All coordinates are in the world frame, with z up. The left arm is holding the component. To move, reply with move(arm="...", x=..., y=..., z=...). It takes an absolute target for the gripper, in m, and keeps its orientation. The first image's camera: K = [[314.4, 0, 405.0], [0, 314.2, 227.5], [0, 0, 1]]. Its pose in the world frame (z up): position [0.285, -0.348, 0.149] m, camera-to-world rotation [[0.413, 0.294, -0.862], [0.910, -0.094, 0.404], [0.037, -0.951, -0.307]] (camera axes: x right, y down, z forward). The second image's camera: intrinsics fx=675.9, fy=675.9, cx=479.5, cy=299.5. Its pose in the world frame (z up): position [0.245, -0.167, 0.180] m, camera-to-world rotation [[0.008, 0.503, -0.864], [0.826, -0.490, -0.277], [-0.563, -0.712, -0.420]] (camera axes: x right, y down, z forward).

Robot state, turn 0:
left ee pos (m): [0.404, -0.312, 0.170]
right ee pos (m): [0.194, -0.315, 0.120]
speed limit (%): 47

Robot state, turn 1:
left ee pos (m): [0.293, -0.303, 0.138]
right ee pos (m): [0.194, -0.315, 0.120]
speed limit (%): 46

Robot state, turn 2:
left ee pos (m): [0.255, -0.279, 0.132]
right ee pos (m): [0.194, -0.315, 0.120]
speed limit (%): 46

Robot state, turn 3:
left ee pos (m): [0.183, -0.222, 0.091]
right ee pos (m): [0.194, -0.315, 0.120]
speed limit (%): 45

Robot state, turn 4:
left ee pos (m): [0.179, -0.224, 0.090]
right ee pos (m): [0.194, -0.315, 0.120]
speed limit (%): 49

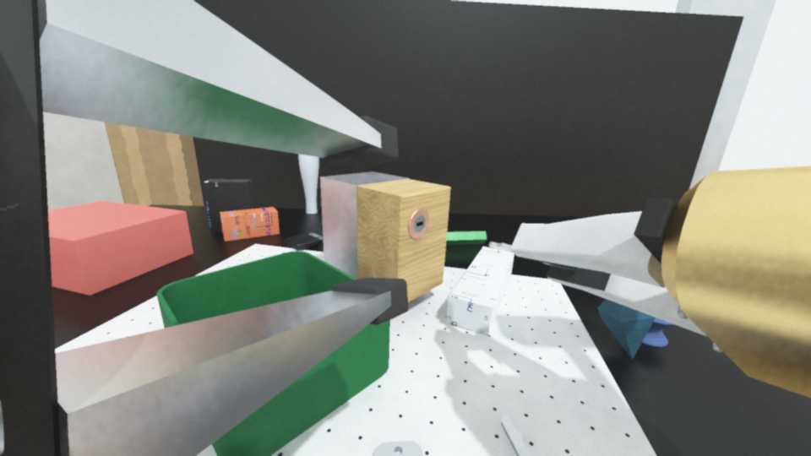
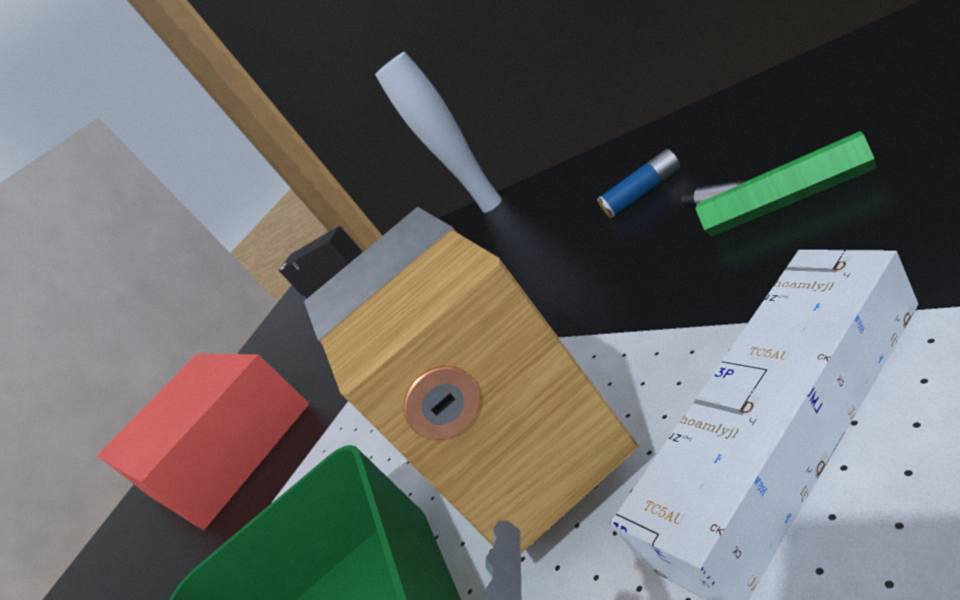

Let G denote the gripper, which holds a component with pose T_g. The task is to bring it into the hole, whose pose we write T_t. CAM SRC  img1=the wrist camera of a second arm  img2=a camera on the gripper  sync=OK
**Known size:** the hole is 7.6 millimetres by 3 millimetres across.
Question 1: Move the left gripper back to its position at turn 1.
move(arm="left", x=0.293, y=-0.303, z=0.138)

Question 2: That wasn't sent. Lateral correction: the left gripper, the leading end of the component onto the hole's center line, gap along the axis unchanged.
move(arm="left", x=0.177, y=-0.220, z=0.088)
